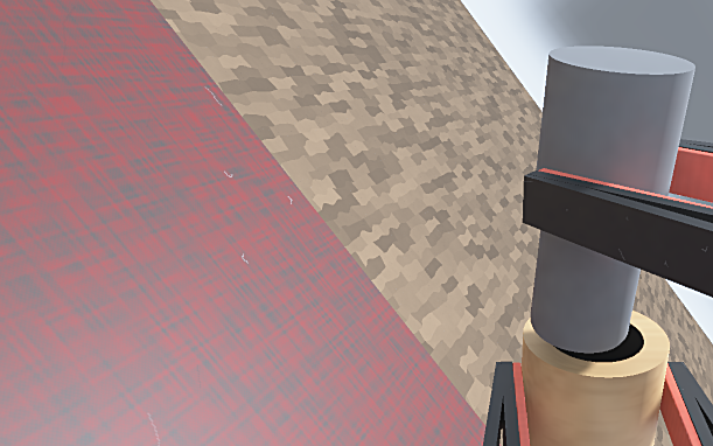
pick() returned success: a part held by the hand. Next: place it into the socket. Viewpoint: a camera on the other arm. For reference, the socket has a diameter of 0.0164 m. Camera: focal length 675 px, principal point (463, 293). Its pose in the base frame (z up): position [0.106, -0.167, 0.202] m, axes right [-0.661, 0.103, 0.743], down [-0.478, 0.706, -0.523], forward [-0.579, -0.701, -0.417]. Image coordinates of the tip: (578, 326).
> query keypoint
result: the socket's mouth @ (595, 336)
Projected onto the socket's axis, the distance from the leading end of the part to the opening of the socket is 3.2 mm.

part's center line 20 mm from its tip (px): (595, 215)
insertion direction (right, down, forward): [0.00, 0.89, 0.46]
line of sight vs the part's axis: 58.9 degrees
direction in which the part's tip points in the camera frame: [-0.05, 0.87, 0.49]
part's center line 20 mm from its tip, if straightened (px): (588, 213)
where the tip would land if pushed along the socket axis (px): (576, 343)
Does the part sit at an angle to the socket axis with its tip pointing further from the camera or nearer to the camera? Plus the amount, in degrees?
1.0 degrees further
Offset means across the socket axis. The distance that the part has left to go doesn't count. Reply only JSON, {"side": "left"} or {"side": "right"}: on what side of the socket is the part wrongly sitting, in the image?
{"side": "left"}
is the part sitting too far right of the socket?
no
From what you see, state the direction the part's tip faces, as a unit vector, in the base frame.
[-0.66, 0.27, -0.70]
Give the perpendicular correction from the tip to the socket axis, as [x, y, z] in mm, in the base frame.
[-3.0, -1.8, 2.3]
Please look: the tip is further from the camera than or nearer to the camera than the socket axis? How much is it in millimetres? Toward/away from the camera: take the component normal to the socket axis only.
3.0 mm nearer
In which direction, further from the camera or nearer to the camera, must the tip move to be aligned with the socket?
further
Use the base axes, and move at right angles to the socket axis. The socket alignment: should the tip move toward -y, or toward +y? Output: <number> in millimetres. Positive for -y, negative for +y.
+1.8
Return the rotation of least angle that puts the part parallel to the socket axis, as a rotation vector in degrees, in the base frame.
[2, 3, -1]
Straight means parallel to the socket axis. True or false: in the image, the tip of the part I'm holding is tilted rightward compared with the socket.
False
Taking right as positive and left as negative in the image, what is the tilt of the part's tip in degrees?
-3.4°
